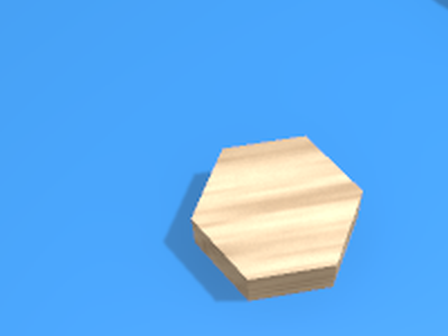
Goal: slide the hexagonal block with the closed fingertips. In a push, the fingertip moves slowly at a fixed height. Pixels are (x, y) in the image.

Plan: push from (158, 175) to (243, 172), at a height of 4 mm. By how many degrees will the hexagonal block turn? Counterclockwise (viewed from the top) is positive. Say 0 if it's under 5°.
-14
